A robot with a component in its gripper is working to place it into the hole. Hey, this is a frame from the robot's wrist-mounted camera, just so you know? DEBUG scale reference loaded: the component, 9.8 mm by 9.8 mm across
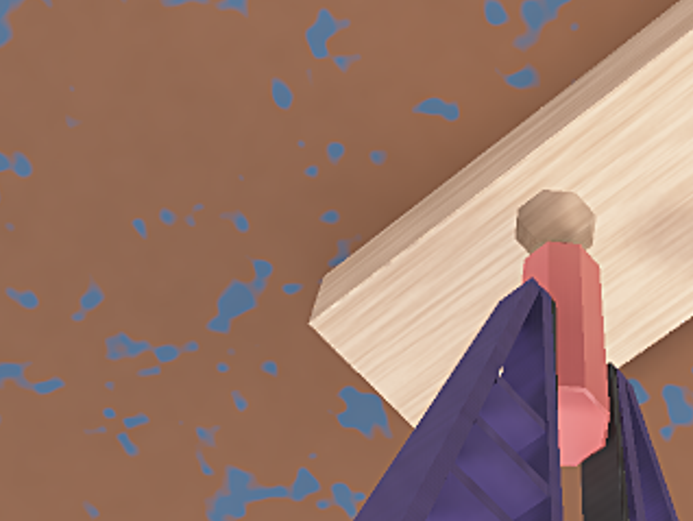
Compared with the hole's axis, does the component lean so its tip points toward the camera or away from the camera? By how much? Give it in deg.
0 degrees

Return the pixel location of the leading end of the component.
(560, 275)

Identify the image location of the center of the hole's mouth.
(555, 227)

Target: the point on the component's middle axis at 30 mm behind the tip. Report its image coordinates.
(561, 396)

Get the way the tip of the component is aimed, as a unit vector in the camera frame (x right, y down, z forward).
[0.00, -0.42, 0.91]

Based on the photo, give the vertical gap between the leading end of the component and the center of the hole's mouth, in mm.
15.1 mm

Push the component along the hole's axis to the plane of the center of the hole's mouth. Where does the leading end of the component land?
(559, 227)

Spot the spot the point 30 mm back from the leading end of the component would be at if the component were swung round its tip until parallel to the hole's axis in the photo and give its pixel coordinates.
(562, 397)
